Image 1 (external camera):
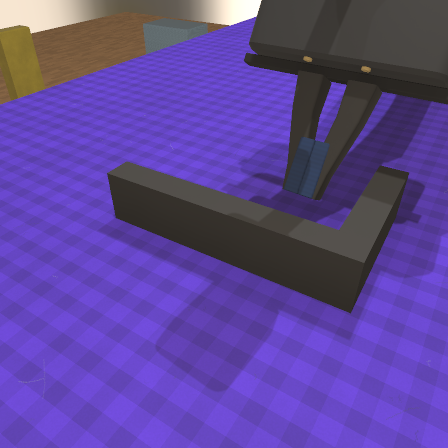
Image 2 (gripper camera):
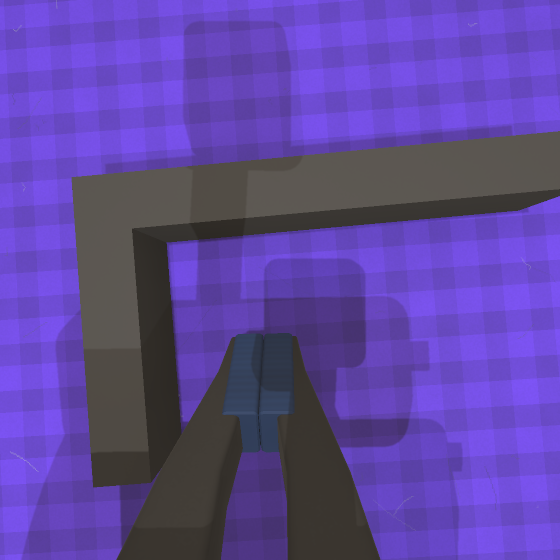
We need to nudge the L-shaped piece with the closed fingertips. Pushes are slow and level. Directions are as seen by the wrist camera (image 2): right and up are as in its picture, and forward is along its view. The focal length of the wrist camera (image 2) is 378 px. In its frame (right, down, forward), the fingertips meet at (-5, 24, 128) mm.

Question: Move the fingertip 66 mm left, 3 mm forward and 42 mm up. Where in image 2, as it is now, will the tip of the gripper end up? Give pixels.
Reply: (74, 228)

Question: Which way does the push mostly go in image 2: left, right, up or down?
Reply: left

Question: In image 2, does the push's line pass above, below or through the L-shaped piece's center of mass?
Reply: Below it

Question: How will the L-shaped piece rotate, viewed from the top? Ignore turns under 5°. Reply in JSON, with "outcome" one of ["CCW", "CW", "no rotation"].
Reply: {"outcome": "CW"}
